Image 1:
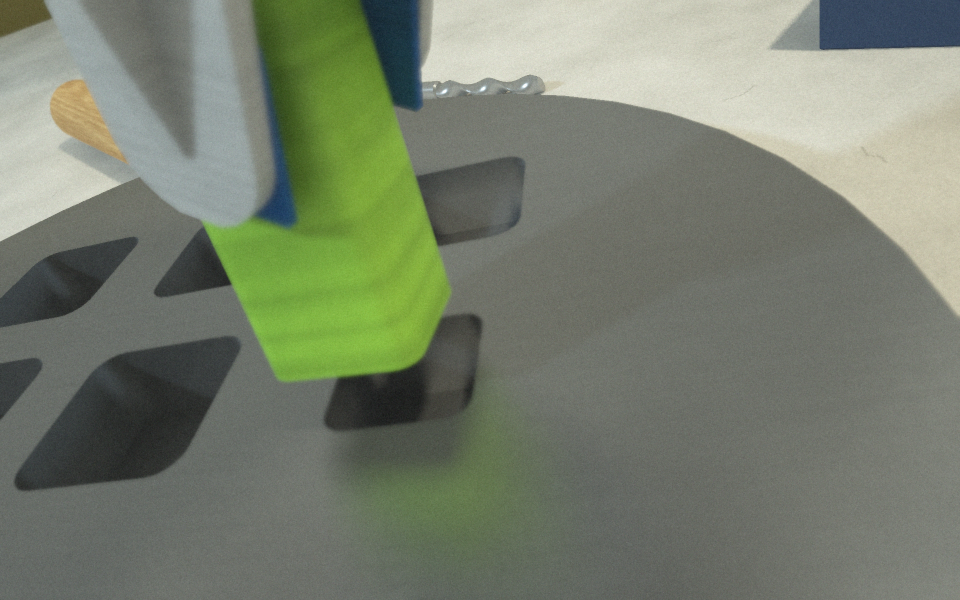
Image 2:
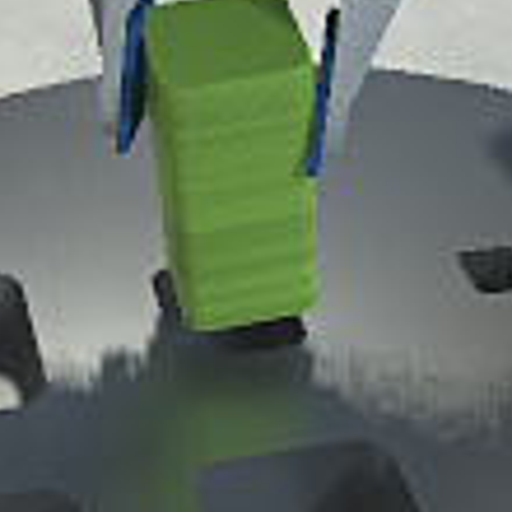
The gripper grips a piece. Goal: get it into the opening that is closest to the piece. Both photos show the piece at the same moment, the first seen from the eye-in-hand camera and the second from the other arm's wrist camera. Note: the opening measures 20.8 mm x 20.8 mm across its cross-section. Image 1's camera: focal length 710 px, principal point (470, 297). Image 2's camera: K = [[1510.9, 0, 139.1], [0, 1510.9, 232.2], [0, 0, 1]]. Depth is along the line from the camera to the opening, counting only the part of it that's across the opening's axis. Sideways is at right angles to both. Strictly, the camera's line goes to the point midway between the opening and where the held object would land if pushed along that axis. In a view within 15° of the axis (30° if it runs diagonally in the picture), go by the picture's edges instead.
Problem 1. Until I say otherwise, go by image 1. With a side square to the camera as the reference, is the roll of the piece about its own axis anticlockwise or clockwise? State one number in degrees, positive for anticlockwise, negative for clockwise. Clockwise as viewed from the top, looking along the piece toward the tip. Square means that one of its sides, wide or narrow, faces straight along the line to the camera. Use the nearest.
-29.5
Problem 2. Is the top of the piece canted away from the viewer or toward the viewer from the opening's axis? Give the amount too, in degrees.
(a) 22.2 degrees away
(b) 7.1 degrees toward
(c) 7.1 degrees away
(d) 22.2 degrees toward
c
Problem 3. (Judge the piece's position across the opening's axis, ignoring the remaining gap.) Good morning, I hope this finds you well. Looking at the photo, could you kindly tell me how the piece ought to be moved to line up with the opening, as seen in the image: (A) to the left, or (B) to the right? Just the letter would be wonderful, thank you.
B
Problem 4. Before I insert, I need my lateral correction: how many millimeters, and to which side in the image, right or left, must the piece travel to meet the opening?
2.5 mm, right
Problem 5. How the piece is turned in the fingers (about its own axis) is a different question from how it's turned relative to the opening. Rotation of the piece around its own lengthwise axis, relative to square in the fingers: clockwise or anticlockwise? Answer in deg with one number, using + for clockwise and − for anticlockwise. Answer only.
-18.6
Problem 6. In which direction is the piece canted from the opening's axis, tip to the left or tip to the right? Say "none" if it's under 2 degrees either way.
Left
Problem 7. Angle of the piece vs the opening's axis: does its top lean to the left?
No
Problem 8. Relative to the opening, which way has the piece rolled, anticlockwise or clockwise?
Clockwise
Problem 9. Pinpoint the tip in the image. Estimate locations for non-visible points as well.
(367, 330)
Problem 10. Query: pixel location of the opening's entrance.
(405, 368)
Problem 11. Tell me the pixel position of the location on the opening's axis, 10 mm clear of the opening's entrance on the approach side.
(380, 313)
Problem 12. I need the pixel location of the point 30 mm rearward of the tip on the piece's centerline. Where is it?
(280, 108)
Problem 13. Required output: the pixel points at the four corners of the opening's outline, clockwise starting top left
(354, 330), (484, 310), (470, 415), (317, 434)
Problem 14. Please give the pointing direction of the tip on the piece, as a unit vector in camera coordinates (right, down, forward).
[0.26, 0.85, 0.45]
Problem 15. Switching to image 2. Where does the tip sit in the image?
(240, 275)
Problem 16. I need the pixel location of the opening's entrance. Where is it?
(227, 305)
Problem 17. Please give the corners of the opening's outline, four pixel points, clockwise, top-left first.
(146, 270), (272, 254), (312, 343), (178, 361)
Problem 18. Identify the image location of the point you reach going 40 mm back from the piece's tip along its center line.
(223, 57)
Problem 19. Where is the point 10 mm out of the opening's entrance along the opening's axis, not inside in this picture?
(232, 257)
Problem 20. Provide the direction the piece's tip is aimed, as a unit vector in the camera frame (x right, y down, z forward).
[0.10, 0.74, 0.66]
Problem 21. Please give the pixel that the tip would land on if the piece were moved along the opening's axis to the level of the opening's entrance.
(236, 315)
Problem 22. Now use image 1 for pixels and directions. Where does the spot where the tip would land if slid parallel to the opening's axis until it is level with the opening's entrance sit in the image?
(388, 374)
